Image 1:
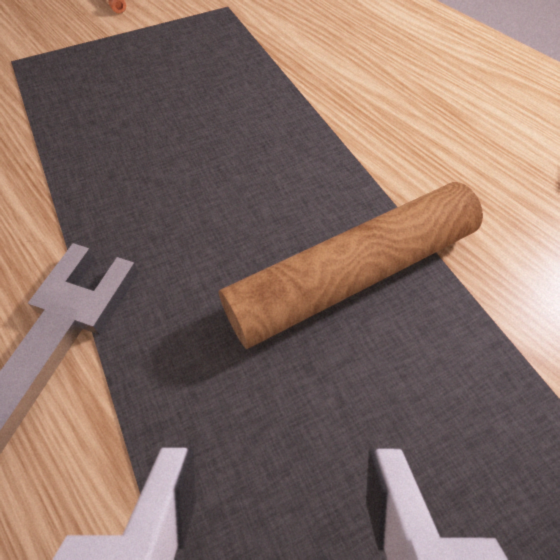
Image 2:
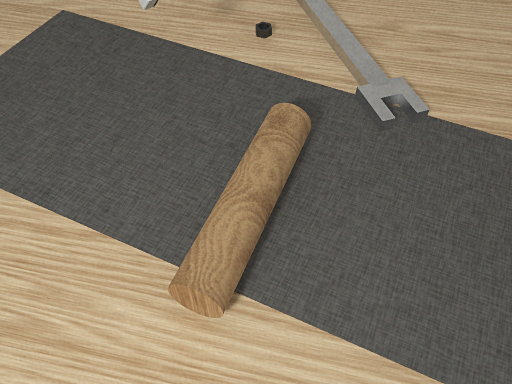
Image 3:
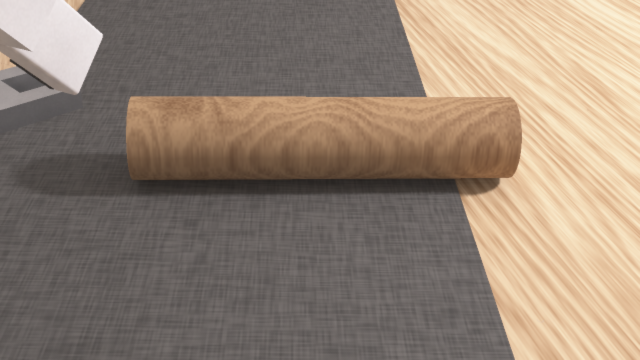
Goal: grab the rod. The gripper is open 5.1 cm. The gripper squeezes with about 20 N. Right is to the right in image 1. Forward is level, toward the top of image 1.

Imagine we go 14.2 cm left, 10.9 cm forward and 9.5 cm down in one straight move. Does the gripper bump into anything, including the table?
Yes.
